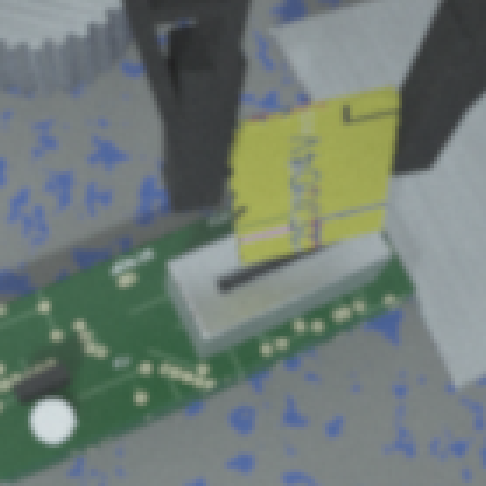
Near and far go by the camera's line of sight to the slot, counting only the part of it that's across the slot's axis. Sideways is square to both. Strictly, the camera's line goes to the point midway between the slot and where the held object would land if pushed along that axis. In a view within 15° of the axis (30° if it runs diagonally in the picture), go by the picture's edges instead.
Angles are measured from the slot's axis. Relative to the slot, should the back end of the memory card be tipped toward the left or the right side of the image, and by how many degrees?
Toward the right side, 13 degrees
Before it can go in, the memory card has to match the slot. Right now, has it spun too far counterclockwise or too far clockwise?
clockwise
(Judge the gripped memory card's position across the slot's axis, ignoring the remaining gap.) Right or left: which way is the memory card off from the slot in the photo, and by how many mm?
Right, 3.2 mm
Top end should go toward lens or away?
toward
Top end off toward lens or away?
away
